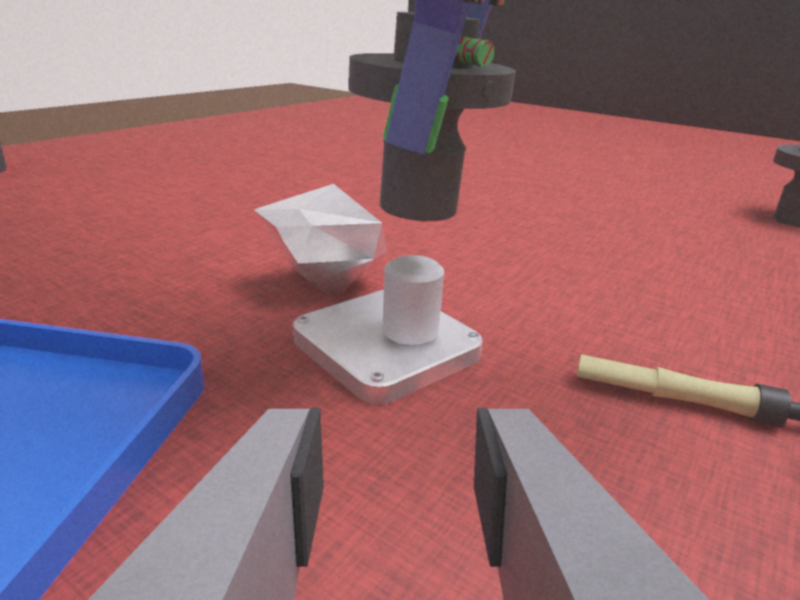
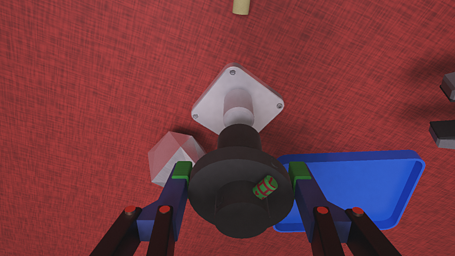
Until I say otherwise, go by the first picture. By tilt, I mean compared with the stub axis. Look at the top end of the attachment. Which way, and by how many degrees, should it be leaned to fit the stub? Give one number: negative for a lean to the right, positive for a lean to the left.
+2.4°
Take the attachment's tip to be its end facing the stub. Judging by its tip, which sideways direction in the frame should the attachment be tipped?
Right
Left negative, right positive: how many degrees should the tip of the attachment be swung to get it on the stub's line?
2.4°
